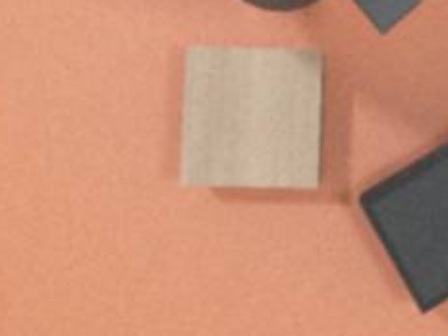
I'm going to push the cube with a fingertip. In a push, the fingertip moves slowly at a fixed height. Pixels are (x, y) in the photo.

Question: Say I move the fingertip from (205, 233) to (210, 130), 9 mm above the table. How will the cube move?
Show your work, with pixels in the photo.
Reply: In the photo, it goes mostly up.
The center of mass is at (258, 116).
The push's line passes left of the center of mass.
Pushing up, left of the center of mass, turns it clockwise.
Answer: It slides, and turns clockwise by about 35° (seen from above).
